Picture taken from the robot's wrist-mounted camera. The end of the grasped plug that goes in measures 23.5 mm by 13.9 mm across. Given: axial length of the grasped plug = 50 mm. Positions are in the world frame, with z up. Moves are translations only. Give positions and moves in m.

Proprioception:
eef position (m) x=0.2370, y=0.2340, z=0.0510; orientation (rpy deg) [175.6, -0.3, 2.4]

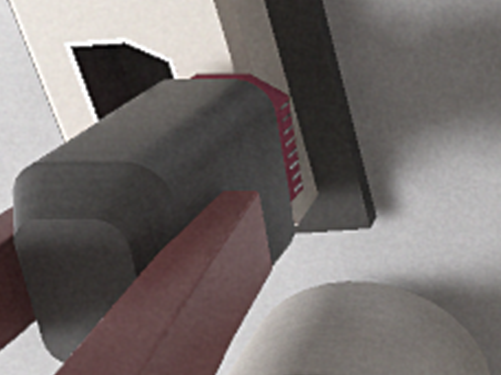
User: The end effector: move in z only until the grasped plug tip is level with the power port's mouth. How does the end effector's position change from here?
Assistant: x=0.0000, y=0.0000, z=-0.0011
